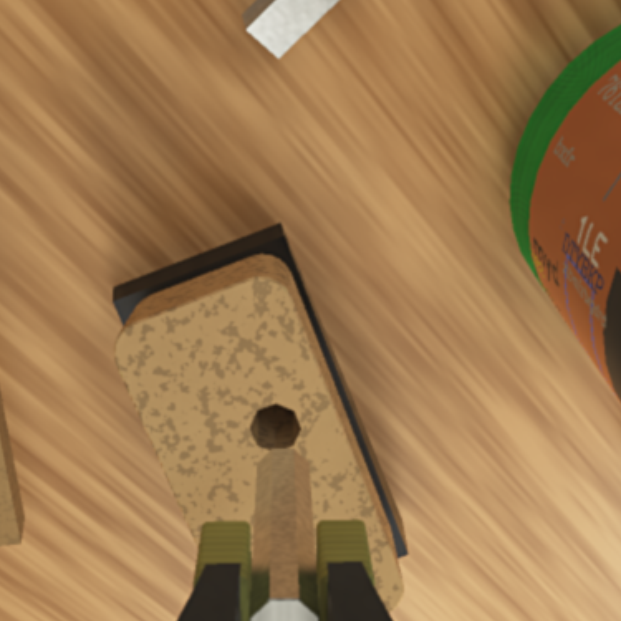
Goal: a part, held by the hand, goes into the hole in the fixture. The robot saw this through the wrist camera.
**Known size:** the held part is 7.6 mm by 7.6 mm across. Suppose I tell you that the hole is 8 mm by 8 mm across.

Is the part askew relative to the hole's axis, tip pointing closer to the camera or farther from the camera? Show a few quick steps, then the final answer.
Tip at (283, 472)
30 mm back along its center line: (284, 572)
If it were straight, that would be at (282, 561)
The difference has a component of 10.6 px farther from the camera
At about 7.75 px/mm, that's 10.6 / 7.75 = 1.4 mm
Its tail end leans asin(1.4 / 30) = 3° that way, so its tip points closer to the camera
Answer: closer
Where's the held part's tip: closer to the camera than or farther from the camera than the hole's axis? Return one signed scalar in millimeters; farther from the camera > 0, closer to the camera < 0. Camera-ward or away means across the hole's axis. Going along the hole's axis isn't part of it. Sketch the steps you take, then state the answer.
Tip at (283, 472), hole at (275, 428)
Gap along the axis ≈ 22.1 mm
Pushed straight in, it lands at (283, 425)
Its miss has a component of 2.7 px closer to the camera
Scale that way ≈ 5.78 px/mm
Offset = 2.7 / 5.78 = 0.5 mm
Answer: -0.5
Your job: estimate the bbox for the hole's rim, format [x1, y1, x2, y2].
[250, 404, 300, 451]
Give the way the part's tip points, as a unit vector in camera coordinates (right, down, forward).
[-0.03, -0.30, 0.95]
